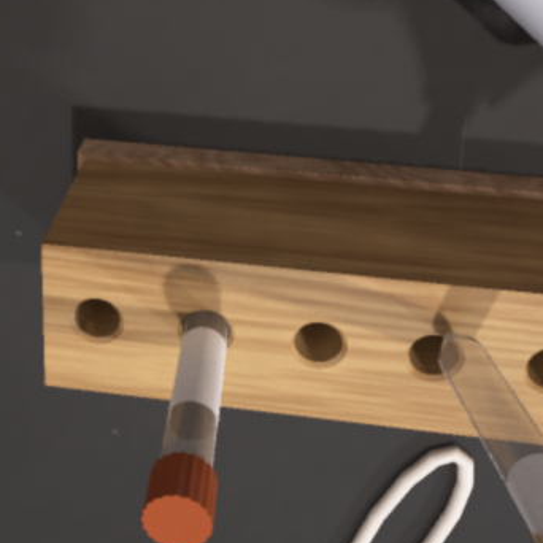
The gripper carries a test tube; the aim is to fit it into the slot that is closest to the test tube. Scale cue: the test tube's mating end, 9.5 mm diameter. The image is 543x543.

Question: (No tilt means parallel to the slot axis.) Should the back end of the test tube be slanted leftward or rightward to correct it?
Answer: It should be slanted leftward.

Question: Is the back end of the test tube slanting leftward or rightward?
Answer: It slants rightward.

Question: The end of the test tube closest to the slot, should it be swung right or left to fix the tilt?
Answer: It should be swung right.

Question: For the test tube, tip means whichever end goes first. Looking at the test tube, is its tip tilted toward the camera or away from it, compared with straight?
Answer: away

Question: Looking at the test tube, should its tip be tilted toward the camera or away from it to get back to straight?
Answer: toward

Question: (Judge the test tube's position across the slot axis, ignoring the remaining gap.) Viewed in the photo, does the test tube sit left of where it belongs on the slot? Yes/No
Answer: No

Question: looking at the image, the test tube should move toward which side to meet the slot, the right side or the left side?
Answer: the left side

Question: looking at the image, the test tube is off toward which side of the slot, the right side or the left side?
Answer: the right side

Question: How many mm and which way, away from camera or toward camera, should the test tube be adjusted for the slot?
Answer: 4.8 mm away from the camera.

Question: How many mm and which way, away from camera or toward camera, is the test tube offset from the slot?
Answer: 4.8 mm toward the camera.
